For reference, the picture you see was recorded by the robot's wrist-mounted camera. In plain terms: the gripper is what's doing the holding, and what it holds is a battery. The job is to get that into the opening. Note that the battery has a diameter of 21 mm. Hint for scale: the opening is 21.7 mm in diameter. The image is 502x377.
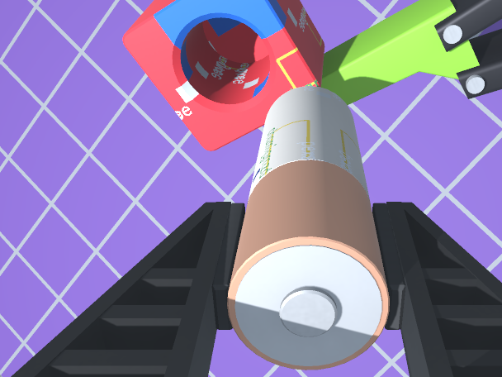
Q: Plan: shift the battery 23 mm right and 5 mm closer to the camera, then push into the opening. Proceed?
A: No. That move goes the wrong way. Swing the battery's tail end 9° farther from the camera, pivoting on its tip. Move the battery 23 mm left and 5 mm closer to the camera. Then push it straight in.
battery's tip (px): (309, 130)
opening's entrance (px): (224, 65)
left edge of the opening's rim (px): (179, 52)
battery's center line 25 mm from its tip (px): (309, 172)
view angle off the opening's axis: 25°
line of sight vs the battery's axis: 19°
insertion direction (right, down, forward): [0.05, -0.59, 0.80]
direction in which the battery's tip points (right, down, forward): [0.00, -0.46, 0.89]
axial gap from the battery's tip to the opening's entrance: 11 mm
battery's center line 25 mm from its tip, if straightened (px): (303, 189)
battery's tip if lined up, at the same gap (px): (215, 85)
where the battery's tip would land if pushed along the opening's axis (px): (312, 108)
